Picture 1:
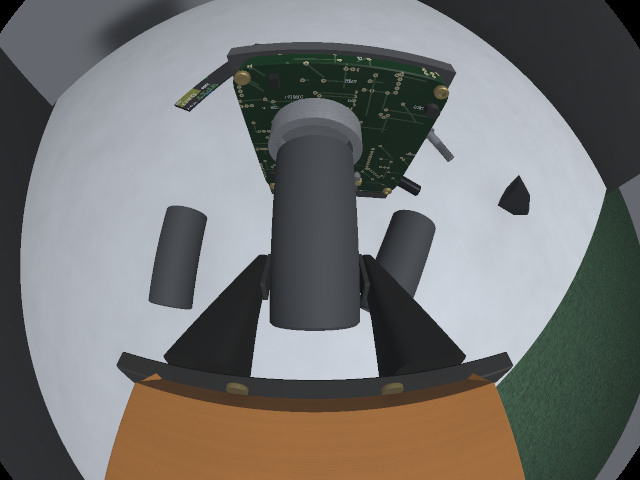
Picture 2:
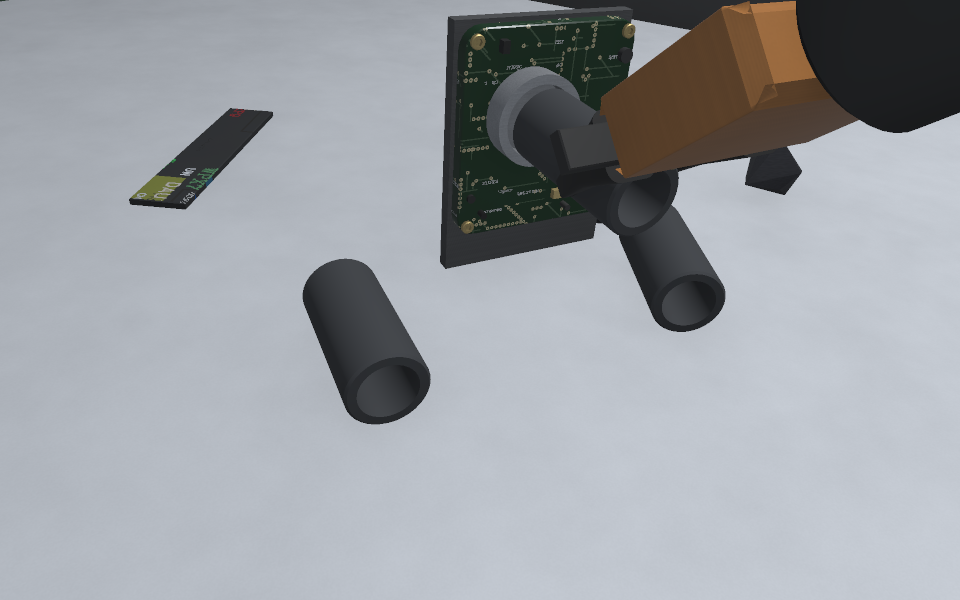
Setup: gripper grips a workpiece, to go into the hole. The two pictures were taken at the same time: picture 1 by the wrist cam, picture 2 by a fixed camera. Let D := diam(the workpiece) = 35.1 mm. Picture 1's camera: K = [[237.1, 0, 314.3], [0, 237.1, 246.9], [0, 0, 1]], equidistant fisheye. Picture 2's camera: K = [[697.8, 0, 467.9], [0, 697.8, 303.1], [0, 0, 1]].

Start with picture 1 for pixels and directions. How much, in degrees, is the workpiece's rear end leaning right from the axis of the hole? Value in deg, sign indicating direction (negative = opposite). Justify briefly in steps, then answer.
Tip at [314, 158]
50 mm back along its center line: [314, 267]
If it were straight, that would be at [309, 266]
The difference has a component of 5.2 px right
At about 2.56 px/mm, that's 5.2 / 2.56 = 2.0 mm
Its rear end leans asin(2.0 / 50) = 2° that way, so its tip points left
Answer: 2
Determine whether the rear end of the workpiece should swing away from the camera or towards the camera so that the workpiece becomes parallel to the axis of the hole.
towards
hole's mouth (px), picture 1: [315, 150]
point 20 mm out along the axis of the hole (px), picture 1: [313, 187]
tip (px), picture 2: [545, 125]
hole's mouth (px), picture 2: [540, 122]
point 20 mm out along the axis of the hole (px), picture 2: [563, 137]
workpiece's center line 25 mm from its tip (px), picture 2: [576, 148]
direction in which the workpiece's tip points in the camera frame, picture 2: [-0.46, -0.57, 0.68]
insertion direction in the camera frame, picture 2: [-0.43, -0.53, 0.73]
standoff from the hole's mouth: 4.4 mm
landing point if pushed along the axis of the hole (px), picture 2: [540, 122]
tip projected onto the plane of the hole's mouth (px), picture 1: [315, 150]
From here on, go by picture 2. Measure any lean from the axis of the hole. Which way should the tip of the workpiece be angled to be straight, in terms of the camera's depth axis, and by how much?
Away from the camera, 4°
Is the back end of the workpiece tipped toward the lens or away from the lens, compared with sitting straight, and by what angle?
Away from the lens, 4°
